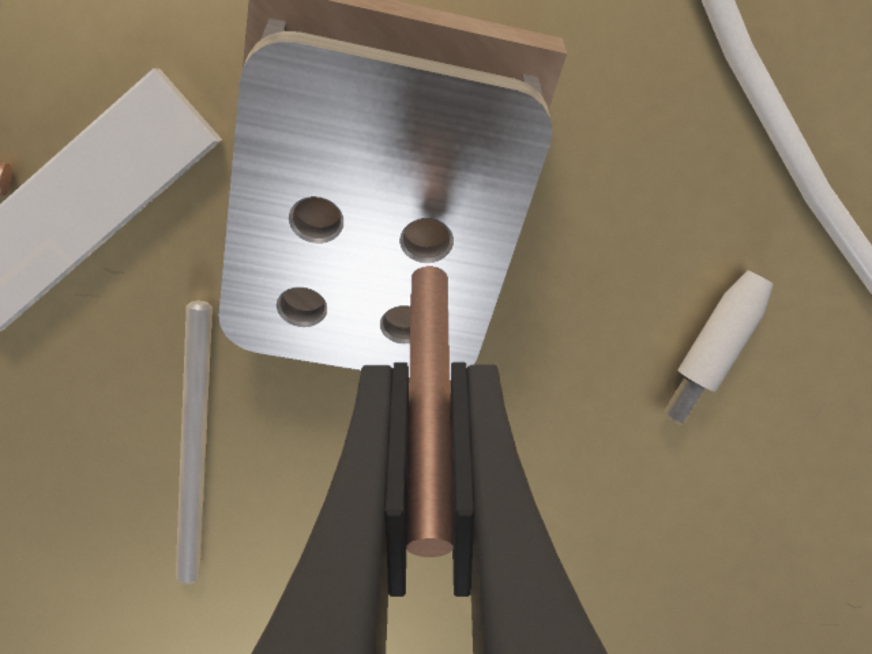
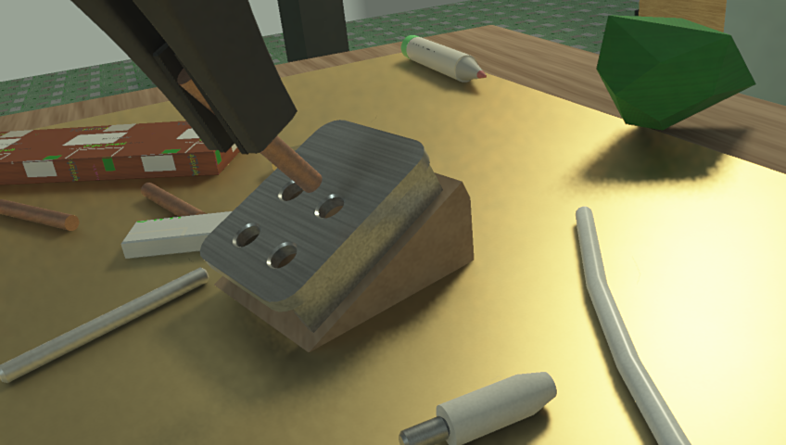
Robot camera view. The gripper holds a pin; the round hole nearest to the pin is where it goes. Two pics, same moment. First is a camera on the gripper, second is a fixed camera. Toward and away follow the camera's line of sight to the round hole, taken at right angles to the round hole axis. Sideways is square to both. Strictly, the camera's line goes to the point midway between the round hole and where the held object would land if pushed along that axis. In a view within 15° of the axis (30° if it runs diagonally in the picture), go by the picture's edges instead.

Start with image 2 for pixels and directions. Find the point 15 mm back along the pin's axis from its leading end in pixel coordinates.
(280, 155)
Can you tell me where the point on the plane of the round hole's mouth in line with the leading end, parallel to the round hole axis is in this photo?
(329, 207)
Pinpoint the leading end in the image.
(312, 182)
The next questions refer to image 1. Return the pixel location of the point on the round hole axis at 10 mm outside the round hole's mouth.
(426, 272)
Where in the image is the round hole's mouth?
(426, 241)
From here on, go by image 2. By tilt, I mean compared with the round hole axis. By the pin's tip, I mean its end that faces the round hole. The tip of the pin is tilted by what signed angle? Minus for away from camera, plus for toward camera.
-7°
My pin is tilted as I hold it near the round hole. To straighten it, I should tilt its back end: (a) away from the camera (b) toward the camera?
a
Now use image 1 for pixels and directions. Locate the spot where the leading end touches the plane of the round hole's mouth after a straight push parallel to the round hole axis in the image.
(429, 244)
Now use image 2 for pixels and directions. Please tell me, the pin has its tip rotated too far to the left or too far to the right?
Too far to the right.
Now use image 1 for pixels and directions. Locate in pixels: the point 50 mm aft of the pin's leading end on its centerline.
(429, 540)
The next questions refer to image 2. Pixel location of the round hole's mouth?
(329, 206)
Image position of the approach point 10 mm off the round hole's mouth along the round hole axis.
(314, 182)
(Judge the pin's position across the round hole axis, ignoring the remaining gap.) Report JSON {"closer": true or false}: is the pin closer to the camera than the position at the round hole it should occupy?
{"closer": true}
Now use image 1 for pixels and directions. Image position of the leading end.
(429, 278)
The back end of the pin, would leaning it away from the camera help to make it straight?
No
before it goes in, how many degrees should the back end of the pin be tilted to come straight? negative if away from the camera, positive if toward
+13°
